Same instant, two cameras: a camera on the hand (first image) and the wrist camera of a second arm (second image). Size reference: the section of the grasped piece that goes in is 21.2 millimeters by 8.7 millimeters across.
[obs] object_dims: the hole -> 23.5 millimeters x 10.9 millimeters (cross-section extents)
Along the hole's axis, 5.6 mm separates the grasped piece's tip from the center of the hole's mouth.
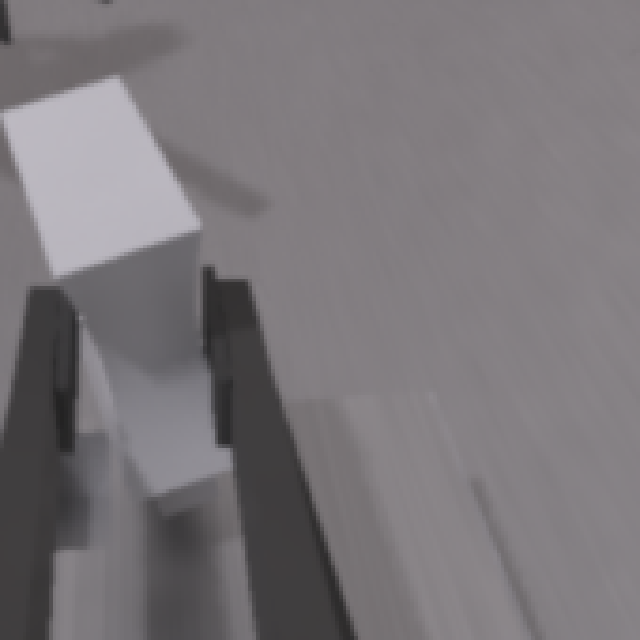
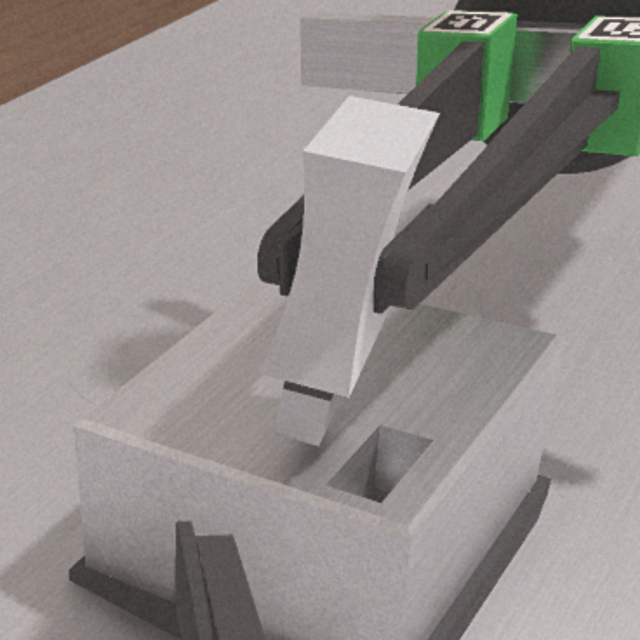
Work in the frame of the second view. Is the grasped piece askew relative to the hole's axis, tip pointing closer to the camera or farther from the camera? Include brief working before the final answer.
If it were straight, the grasped piece would be seen about 58° from end-on
It's seen about 61° from end-on
Its tail end leans 61 - 58 = 3° farther from the camera, so its tip points closer to the camera
=> Closer

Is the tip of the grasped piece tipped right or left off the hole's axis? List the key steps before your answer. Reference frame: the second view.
Tip at x=309, y=415
50 mm back along its center line: x=369, y=155
If it were straight, that would be at x=324, y=156
The difference has a component of 45.5 px right
At about 6.23 px/mm, that's 45.5 / 6.23 = 7.3 mm
Its tail end leans asin(7.3 / 50) = 8° that way, so its tip points left
=> Left

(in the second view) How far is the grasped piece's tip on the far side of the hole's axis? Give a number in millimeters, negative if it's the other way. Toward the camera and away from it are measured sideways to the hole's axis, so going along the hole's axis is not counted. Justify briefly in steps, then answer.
The second view: tip at x=309, y=415, hole at x=380, y=462
The first view: tip at x=171, y=455, hole at x=75, y=487
Let g be the gap along the axis, d the offset away from the second view's camera, and s the offset to the right in the second view
s ≈ -13.7 mm
In the second view it looks 7.8 mm out along the axis: 0.83 g + 0.56 d + 0.02 s = 7.8
In the first view it looks 2.0 mm out along the axis: 0.68 g - 0.71 d - 0.18 s = 2.0
Solving: g = 5.6 mm, d = 6.1 mm
=> 6.1

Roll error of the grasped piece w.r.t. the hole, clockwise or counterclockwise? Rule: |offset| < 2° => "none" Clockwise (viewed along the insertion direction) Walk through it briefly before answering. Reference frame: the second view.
Across its tip, its midline runs from x=288, y=409 to x=330, y=420
Matched to the hole, that would run from x=290, y=407 to x=328, y=422
So it's rolled about 13° counterclockwise
=> Counterclockwise

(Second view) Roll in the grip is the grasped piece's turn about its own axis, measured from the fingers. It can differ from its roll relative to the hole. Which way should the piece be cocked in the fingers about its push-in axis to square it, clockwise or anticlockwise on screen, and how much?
clockwise, 14°

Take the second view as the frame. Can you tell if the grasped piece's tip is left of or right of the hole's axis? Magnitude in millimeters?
Left, 13.7 mm
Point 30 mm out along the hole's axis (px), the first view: x=49, y=336
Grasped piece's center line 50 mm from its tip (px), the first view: x=97, y=191
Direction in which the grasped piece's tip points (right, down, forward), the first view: [0.19, 0.74, 0.64]
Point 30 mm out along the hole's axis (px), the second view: x=395, y=317
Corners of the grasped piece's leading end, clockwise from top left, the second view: x=300, y=386, x=341, y=397, x=318, y=446, x=275, y=433
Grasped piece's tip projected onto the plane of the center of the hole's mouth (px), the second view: x=308, y=439
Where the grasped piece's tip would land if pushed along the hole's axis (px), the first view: x=173, y=480
